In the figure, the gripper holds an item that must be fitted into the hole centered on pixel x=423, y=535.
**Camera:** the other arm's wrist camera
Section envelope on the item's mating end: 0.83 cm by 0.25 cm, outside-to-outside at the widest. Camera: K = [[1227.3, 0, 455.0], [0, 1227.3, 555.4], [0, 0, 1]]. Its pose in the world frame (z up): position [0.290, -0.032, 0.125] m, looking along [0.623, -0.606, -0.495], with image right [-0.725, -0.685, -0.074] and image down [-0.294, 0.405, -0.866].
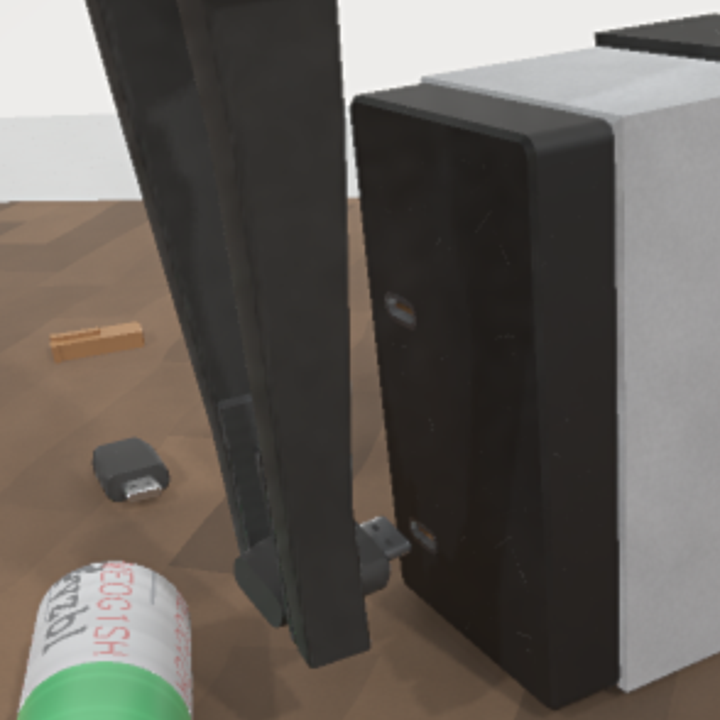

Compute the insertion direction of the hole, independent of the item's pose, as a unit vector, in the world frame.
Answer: [-0.28, -0.96, 0.00]

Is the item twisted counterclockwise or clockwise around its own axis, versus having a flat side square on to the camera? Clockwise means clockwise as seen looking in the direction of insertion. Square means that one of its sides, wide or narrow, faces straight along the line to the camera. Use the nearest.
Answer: counterclockwise

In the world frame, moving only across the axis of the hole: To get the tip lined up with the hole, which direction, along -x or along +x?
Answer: +x

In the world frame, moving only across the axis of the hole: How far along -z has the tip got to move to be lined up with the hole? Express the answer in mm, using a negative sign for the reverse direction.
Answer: 10.7

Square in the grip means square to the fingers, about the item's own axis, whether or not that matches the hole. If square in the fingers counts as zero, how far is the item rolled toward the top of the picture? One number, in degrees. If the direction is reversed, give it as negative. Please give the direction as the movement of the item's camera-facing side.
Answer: -23

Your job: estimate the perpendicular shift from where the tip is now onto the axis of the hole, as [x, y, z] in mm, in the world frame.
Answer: [13.8, -4.0, -10.7]

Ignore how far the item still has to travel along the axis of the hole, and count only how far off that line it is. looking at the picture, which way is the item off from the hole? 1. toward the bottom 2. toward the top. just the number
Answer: 2

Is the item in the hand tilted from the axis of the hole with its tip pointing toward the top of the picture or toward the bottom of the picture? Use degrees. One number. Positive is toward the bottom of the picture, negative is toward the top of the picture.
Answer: -3

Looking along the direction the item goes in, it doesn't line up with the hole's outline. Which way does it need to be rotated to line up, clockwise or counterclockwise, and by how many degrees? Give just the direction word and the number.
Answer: counterclockwise 24

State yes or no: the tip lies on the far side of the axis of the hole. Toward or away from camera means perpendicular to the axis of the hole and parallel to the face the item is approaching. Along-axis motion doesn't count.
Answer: no

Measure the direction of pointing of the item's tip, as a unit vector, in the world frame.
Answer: [-0.07, -1.00, -0.06]

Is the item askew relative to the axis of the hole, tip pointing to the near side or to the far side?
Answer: far side

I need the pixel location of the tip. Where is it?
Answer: x=396, y=533

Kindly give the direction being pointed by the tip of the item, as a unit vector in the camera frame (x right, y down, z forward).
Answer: [0.74, -0.33, 0.59]

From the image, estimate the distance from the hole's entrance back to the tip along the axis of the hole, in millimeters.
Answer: 12.0

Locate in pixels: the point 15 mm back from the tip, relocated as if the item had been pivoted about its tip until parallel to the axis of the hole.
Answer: x=313, y=562

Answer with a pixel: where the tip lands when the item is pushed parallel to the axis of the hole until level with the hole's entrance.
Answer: x=459, y=512
